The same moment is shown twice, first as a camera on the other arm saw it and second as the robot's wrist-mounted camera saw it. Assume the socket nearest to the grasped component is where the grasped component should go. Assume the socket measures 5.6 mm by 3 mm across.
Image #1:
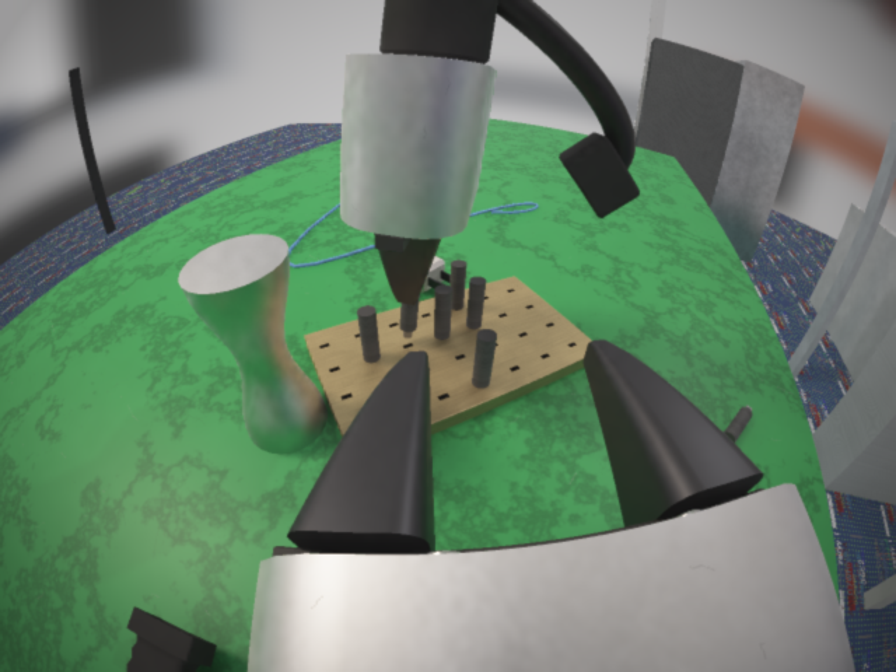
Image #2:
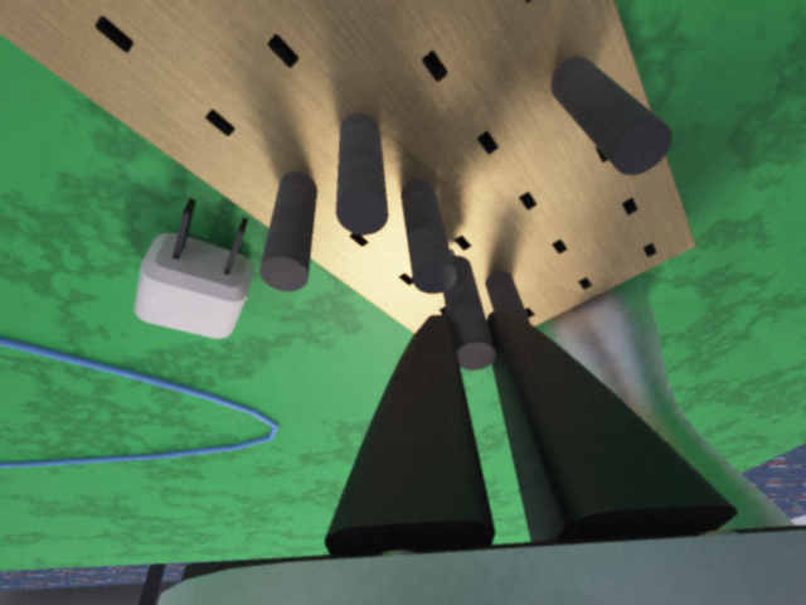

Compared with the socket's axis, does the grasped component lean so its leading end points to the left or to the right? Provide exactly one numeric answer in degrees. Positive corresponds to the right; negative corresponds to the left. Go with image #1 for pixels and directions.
-5.1
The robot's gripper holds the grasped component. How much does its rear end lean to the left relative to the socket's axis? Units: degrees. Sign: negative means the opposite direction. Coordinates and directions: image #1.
-5.1
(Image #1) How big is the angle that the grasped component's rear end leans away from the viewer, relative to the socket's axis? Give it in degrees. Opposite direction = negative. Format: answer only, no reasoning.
0.8
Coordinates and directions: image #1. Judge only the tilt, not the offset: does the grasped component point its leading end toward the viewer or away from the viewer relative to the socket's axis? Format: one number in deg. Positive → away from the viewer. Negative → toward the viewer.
-0.8
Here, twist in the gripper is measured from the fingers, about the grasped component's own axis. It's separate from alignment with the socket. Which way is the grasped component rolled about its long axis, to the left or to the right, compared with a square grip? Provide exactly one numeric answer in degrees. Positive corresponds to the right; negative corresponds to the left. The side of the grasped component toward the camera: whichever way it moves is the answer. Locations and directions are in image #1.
25.3
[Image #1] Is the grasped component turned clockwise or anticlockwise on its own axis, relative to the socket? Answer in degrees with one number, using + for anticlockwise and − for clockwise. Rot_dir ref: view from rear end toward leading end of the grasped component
-12.0
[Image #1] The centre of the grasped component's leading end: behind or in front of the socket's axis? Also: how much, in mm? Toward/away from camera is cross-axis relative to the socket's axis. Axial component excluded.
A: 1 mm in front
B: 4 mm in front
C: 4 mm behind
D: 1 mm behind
C
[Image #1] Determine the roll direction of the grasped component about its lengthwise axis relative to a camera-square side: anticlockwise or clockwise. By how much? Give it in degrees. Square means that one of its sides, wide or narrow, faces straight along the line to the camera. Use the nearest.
Can't tell exactly from this view: somewhere between 20.0 degrees clockwise and 34.0 degrees anticlockwise. I'd look again from closer, or from another side.
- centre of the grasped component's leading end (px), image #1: (407, 337)
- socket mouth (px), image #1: (408, 345)
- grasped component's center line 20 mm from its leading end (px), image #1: (409, 307)
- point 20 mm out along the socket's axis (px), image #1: (406, 316)
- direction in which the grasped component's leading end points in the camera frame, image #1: [-0.12, 0.78, 0.62]
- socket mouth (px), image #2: (462, 243)
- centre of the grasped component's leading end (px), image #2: (451, 253)
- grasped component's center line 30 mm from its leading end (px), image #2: (469, 332)
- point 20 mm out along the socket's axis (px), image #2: (477, 293)
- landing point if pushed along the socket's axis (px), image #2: (450, 247)
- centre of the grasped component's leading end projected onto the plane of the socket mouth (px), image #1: (407, 341)
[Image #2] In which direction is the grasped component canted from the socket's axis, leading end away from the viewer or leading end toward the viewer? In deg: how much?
away, 5.1 degrees
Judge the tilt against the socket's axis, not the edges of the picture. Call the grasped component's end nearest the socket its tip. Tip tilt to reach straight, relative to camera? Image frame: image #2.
5.1° toward the camera.
